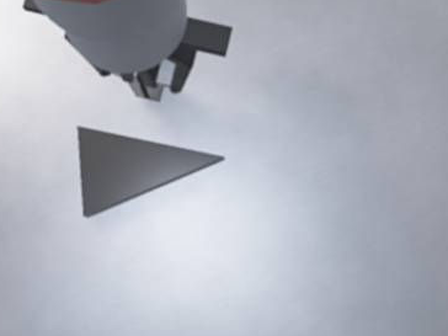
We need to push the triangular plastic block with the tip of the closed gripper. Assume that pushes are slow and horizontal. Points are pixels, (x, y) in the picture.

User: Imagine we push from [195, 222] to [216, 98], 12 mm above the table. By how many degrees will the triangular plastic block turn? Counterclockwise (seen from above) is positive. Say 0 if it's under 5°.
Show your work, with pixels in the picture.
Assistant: In the picture, it goes mostly up.
The center of mass is at [130, 167].
The push's line passes right of the center of mass.
Pushing up, right of the center of mass, turns it counterclockwise.
Answer: 32
